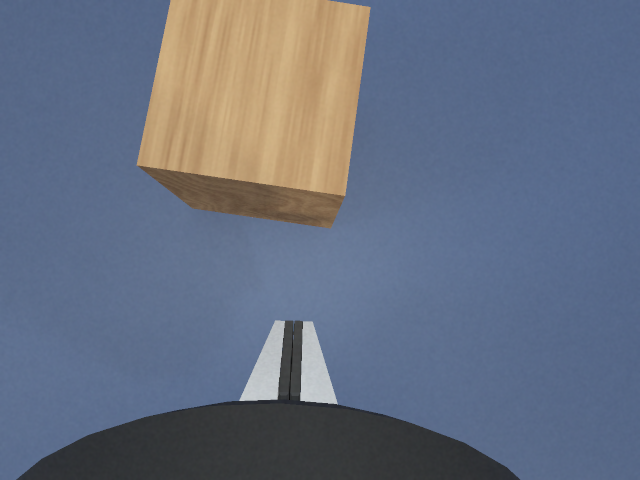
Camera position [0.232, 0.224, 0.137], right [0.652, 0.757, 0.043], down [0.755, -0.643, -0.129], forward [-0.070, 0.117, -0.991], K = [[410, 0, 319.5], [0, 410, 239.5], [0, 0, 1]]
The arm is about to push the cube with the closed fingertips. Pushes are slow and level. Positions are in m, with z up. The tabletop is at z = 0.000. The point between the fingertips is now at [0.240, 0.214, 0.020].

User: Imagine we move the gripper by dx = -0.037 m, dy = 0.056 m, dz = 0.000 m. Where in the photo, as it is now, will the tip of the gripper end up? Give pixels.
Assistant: [355, 119]

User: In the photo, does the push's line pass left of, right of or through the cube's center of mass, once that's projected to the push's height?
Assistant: Right of it

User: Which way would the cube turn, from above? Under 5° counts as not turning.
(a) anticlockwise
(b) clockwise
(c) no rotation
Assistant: a

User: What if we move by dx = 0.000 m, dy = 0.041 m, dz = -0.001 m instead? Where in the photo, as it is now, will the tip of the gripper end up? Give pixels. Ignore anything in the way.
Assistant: [399, 246]
